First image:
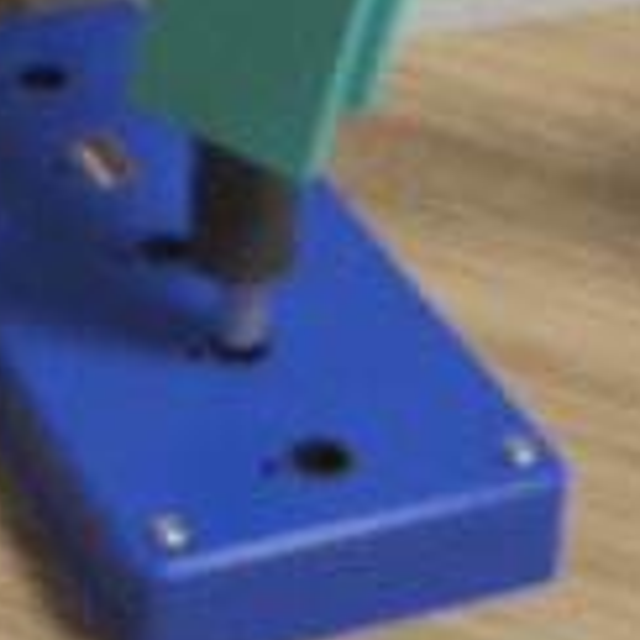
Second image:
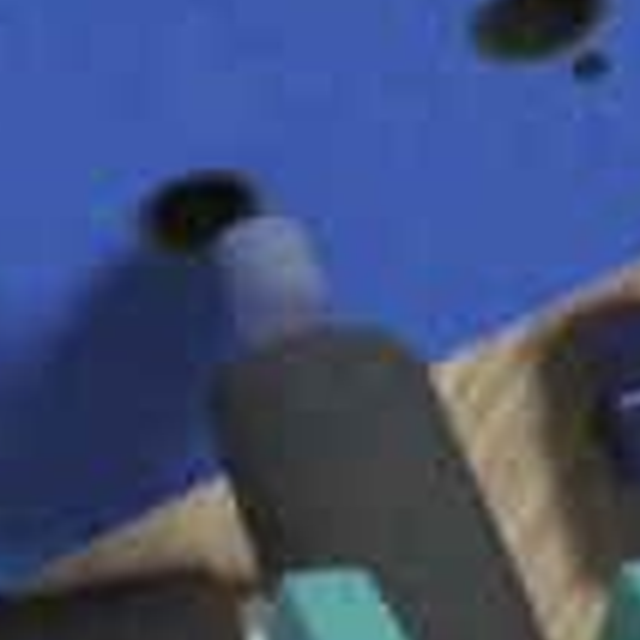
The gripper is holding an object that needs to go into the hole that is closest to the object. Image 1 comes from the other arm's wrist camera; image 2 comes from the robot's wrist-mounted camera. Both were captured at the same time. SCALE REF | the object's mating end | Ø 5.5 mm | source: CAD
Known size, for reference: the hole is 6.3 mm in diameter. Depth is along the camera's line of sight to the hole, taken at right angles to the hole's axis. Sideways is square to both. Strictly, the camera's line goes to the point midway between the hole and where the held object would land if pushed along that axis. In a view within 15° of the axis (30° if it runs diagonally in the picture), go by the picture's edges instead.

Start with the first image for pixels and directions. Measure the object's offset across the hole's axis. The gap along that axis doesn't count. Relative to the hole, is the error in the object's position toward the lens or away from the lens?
Toward the lens
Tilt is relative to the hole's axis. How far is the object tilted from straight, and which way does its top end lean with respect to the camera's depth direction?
2 degrees, top end away from the camera
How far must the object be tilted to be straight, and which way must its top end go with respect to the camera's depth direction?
2 degrees, top end toward the camera
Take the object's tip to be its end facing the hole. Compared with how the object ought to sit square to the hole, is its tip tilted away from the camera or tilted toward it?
Toward it
